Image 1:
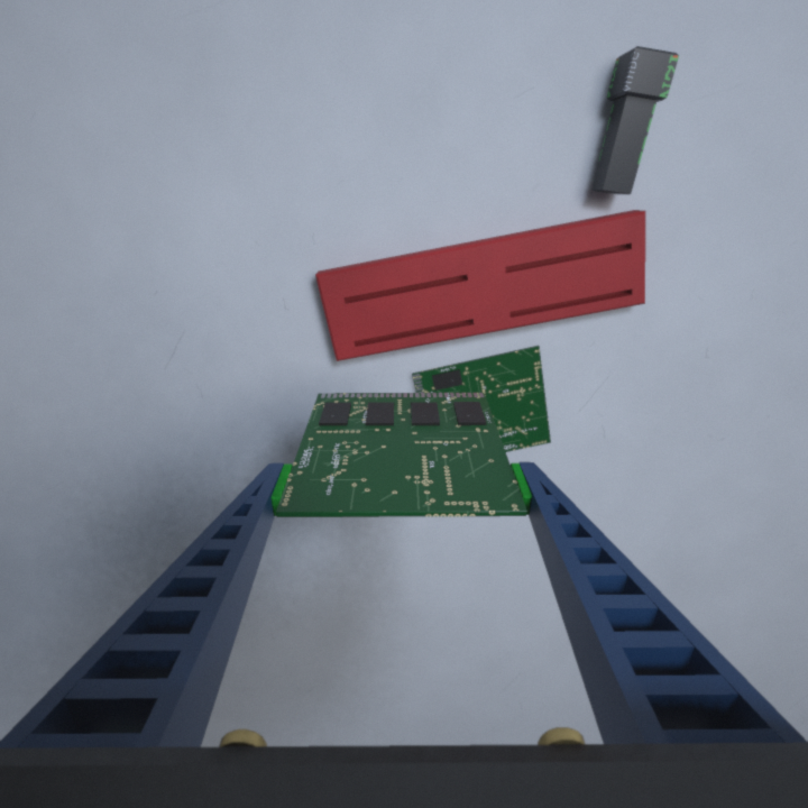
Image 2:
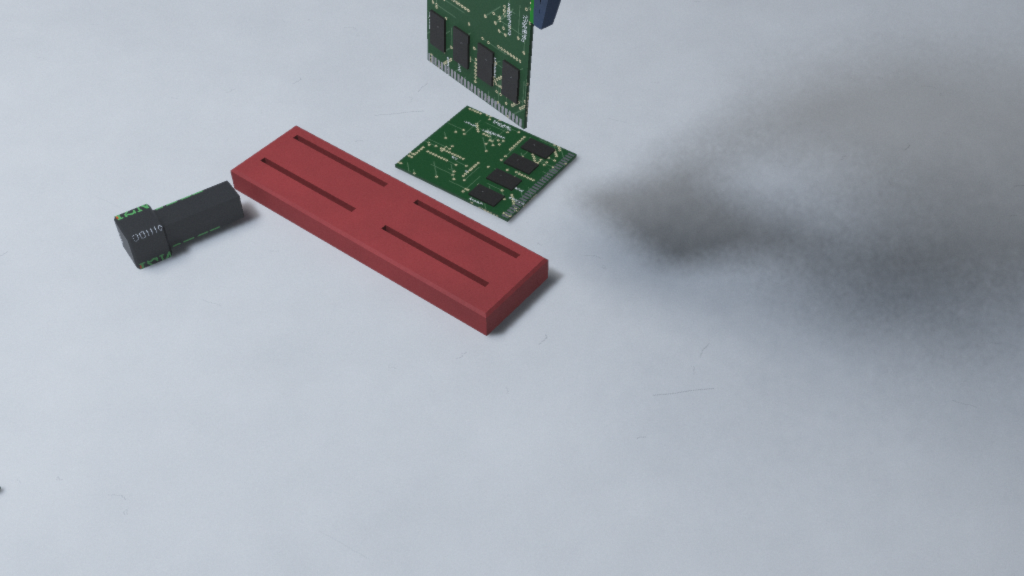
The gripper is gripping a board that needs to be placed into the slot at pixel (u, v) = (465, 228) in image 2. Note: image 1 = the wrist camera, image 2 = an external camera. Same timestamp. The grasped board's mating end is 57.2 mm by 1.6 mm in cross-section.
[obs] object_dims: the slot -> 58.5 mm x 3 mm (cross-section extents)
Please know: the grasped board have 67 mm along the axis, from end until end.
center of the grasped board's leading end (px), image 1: (401, 394)
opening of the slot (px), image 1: (413, 332)
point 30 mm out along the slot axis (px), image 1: (417, 351)
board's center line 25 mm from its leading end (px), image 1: (401, 428)
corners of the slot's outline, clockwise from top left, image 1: (353, 341), (473, 318), (474, 324), (355, 346)
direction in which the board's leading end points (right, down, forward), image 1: [-0.01, -0.42, 0.91]
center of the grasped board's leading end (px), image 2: (475, 93)
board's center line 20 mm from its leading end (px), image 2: (476, 49)
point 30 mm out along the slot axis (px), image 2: (463, 175)
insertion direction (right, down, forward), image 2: [0.00, 0.69, 0.72]
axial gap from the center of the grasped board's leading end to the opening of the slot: 76 mm
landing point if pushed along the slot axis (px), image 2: (480, 236)
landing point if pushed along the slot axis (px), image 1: (396, 335)

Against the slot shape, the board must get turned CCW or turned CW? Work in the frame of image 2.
CCW

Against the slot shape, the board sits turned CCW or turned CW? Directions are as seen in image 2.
CW

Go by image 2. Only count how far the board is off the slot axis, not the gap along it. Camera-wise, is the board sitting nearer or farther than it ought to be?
nearer

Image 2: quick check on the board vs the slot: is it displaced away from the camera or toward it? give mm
toward the camera, 6 mm

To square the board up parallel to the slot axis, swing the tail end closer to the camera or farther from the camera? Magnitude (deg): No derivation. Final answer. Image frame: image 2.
0°

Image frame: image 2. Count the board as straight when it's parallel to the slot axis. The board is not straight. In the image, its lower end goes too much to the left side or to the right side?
left

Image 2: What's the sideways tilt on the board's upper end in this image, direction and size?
Right, 3°
